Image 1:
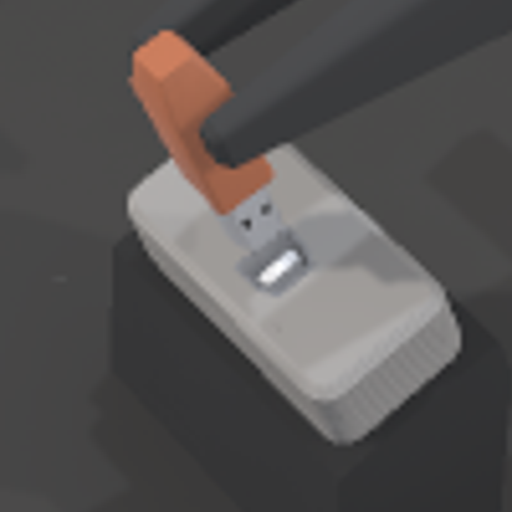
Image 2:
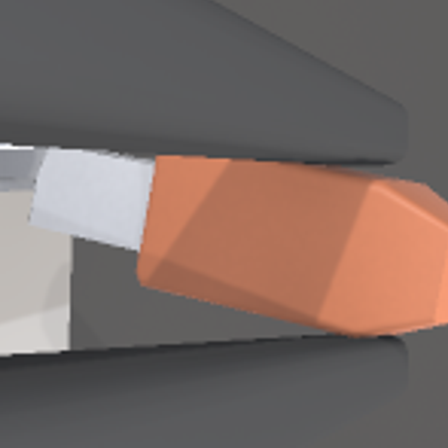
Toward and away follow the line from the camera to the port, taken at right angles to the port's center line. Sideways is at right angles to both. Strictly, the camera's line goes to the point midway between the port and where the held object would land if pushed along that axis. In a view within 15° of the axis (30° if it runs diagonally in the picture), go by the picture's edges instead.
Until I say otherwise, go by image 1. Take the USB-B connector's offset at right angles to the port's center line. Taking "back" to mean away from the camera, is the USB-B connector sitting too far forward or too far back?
too far back
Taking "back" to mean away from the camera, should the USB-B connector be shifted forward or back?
forward
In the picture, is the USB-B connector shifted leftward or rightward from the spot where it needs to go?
It's shifted leftward.
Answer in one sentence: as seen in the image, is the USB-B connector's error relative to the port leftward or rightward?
Its error is leftward.
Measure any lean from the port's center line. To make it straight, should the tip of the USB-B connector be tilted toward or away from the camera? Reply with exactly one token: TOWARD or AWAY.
AWAY
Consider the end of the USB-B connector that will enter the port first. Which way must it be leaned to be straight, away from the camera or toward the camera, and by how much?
Away from the camera, 7°
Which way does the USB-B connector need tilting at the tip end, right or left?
Left
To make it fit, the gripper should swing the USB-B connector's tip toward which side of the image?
Left
